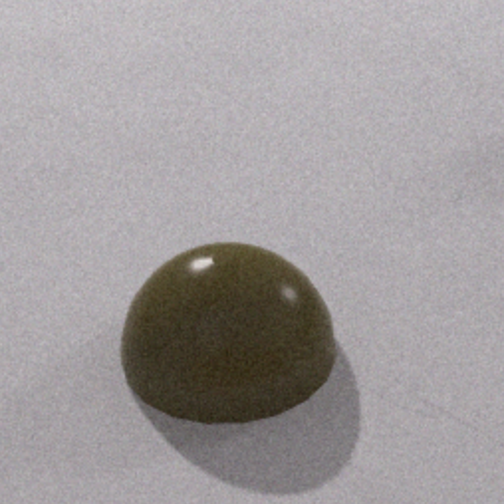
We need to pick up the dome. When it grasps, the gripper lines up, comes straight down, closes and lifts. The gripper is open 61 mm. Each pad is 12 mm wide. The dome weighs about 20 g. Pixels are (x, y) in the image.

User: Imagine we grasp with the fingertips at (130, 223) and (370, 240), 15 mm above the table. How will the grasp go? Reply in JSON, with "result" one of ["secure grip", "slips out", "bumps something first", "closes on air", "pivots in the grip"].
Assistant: {"result": "closes on air"}
